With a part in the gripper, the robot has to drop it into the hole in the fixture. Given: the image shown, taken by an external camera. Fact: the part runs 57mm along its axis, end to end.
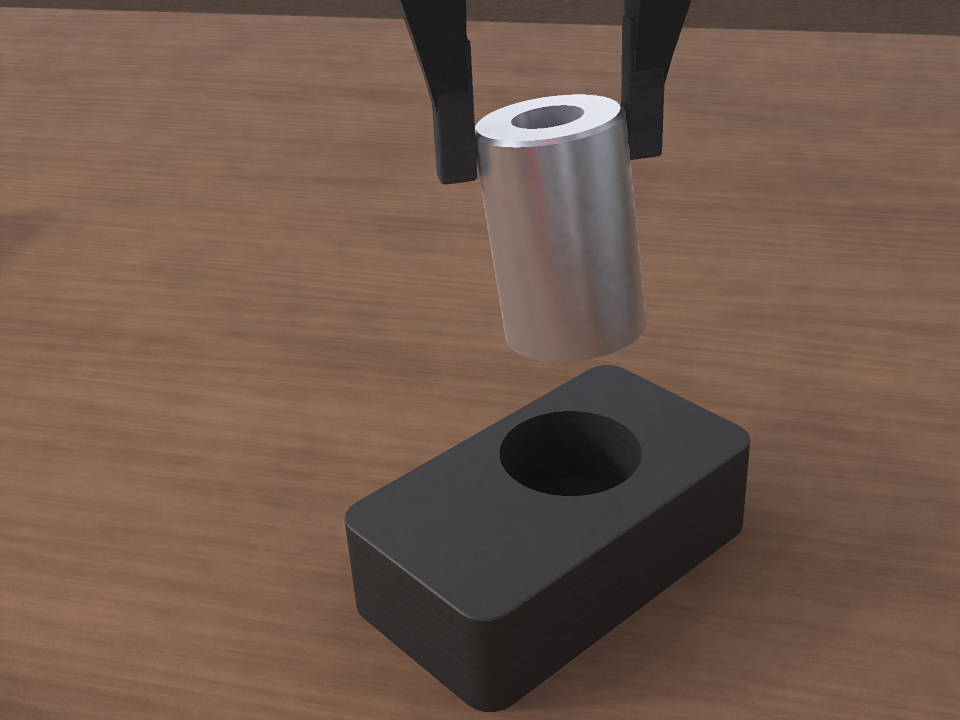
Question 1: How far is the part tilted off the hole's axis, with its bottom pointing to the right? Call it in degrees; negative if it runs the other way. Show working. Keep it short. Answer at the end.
Bottom at [575, 328]
50 mm back along its center line: [551, 145]
If it were straight, that would be at [574, 149]
The difference has a component of 23.2 px to the left
At about 4.14 px/mm, that's 23.2 / 4.14 = 5.6 mm
Its tail end leans asin(5.6 / 50) = 6° that way, so its bottom points to the right
So: 6

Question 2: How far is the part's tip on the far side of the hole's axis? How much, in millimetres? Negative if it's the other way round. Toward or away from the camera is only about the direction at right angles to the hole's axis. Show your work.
Bottom at [575, 328], hole at [570, 451]
Gap along the axis ≈ 41.1 mm
Pushed straight in, it lands at [576, 453]
Its miss has a component of 2.2 px nearer to the camera
Scale that way ≈ 2.14 px/mm
Offset = 2.2 / 2.14 = 1.0 mm
So: -1.0

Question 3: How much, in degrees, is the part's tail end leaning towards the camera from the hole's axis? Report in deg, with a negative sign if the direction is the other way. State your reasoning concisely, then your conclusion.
If it were straight, the part would be seen about 59° from end-on
It's seen about 64° from end-on
Its tail end leans 64 - 59 = 5° further from the camera, so its bottom points nearer to the camera
So: -5

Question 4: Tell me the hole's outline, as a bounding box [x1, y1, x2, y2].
[499, 411, 641, 495]
